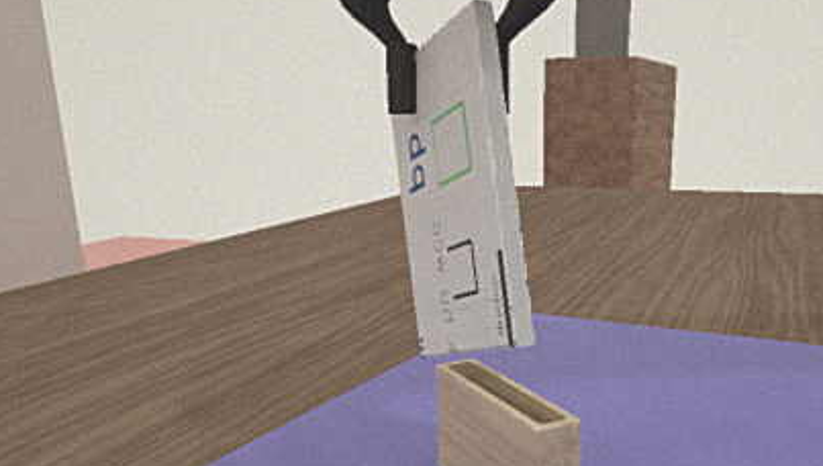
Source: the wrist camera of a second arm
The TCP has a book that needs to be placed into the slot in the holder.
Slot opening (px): (501, 389)
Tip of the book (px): (473, 352)
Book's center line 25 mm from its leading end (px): (463, 275)
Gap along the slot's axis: 14.1 mm
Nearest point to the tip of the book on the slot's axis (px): (501, 348)
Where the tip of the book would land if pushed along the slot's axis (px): (474, 394)

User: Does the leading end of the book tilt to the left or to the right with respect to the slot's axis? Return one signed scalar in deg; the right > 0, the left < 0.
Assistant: +6.5

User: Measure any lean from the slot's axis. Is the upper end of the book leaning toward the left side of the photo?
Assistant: Yes

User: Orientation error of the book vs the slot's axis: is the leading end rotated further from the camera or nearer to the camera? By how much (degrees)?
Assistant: 17.0° nearer

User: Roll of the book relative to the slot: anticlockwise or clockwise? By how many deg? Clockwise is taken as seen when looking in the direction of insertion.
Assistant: 3.0° anticlockwise

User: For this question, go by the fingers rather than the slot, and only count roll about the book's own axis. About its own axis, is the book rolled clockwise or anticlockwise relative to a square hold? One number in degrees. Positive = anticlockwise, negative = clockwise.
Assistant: -28.9
